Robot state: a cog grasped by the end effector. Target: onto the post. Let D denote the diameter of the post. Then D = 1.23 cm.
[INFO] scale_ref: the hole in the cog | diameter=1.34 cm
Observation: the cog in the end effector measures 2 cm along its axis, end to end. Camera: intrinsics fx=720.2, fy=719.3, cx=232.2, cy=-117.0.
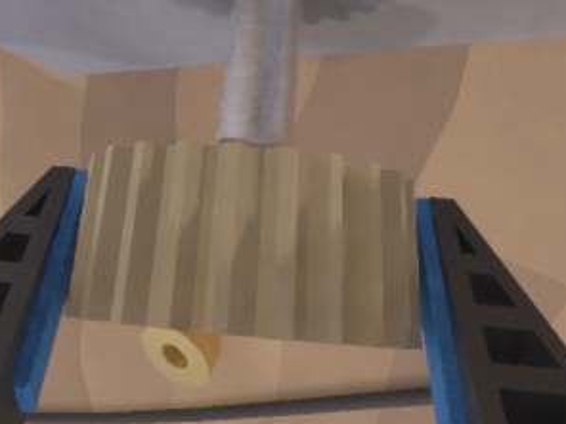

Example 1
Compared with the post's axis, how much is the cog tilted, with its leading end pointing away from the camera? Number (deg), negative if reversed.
-0.1

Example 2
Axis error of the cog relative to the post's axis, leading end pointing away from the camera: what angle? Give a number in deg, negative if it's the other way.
-0.1

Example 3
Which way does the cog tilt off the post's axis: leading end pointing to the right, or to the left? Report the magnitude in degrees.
2.1° left

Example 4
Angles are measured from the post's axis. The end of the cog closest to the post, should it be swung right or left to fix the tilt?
It should be swung right.

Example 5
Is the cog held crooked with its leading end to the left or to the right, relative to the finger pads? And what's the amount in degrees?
0.0°
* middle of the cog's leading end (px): (250, 175)
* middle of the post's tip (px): (254, 146)
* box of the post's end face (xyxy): [216, 137, 292, 154]
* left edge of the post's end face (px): (216, 141)
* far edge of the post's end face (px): (253, 153)
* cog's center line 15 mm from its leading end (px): (243, 287)
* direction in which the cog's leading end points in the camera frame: [0.08, -0.86, 0.51]
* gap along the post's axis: 5.0 mm
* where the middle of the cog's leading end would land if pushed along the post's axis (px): (253, 141)
